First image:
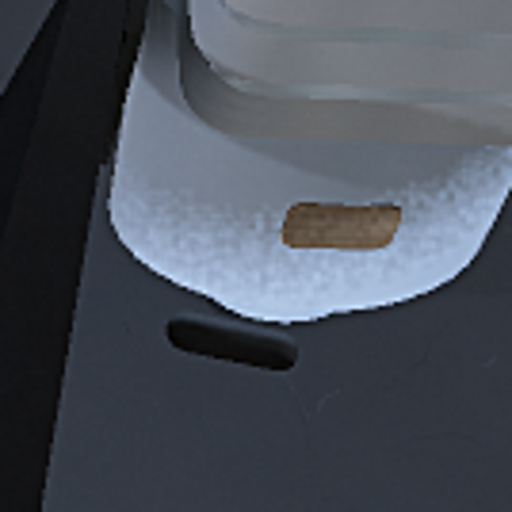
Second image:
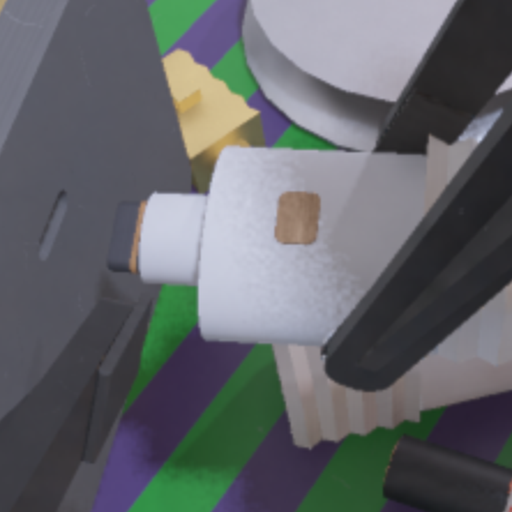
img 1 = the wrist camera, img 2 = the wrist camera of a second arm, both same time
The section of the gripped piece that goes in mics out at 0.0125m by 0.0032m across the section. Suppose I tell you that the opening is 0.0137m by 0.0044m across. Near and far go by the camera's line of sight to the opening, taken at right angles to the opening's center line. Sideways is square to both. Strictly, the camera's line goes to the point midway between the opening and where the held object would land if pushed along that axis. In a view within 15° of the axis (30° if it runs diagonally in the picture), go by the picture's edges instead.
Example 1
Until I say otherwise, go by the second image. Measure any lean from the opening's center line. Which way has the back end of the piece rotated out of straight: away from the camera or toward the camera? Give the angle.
Away from the camera, 2°
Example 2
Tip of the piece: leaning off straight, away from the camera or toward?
Toward
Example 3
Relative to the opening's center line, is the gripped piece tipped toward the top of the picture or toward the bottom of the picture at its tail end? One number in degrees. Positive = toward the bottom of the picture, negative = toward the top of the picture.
-3
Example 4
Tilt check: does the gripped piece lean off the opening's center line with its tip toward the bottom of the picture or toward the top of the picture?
Down
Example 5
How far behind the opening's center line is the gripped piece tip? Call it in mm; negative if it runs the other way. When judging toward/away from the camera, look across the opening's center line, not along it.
-1.5
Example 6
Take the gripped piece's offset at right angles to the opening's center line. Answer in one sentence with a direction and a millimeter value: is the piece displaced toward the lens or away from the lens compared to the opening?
It is displaced 1.5 mm toward the lens.
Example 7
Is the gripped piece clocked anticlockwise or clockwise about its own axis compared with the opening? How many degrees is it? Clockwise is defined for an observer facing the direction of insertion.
10 degrees anticlockwise
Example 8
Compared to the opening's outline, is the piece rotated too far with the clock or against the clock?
against
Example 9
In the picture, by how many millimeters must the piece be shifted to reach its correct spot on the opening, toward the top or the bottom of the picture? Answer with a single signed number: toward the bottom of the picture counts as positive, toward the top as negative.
-0.7 mm
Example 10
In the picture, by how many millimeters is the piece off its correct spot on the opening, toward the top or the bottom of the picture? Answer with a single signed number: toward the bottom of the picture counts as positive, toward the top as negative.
+0.7 mm
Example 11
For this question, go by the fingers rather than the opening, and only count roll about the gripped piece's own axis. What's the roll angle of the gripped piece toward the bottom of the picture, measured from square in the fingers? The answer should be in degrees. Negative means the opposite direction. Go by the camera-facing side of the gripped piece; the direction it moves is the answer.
10
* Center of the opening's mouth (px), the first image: (232, 341)
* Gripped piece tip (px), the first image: (270, 300)
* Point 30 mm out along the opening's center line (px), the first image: (302, 189)
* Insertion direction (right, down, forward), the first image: [-0.21, 0.64, 0.74]
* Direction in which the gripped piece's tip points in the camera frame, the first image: [-0.15, 0.65, 0.74]
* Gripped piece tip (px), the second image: (114, 235)
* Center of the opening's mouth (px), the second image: (53, 224)
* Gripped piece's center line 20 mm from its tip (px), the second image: (236, 242)
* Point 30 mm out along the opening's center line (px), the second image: (230, 244)
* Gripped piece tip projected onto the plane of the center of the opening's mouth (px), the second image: (49, 228)
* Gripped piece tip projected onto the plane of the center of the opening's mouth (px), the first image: (245, 351)
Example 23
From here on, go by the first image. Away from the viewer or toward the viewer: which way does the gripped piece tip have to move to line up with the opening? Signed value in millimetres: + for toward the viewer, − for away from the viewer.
-0.3
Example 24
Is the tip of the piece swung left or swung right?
It's swung right.
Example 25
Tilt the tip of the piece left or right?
Left
